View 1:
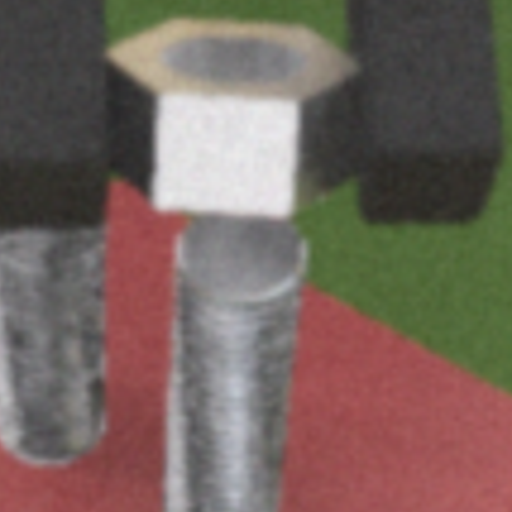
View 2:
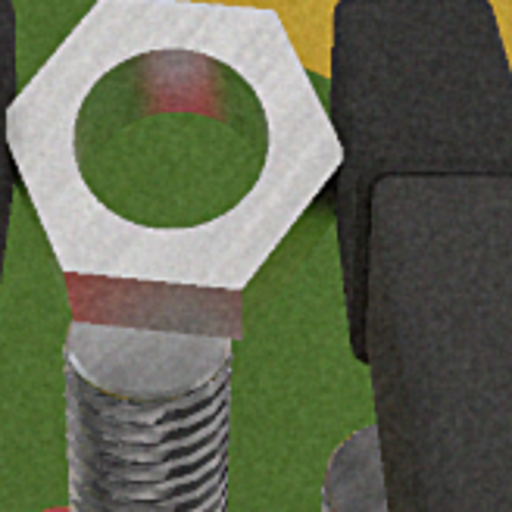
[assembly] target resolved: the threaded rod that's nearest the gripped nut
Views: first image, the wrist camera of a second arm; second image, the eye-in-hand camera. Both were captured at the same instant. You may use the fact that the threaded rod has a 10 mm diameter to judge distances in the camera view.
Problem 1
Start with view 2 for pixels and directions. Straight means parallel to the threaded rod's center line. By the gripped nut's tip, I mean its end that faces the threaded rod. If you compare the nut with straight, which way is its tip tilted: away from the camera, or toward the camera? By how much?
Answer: Away from the camera, 27.9 degrees

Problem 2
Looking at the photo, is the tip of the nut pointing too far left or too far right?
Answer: It's pointing too far right.

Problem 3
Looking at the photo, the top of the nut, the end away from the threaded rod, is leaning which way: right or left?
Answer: left

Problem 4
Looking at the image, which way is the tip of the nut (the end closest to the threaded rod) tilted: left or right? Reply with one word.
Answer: right

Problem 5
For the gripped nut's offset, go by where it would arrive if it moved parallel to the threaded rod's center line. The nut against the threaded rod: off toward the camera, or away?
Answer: away

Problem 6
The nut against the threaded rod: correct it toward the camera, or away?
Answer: toward the camera

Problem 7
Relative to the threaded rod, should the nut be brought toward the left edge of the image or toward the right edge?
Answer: It should be brought toward the left edge.
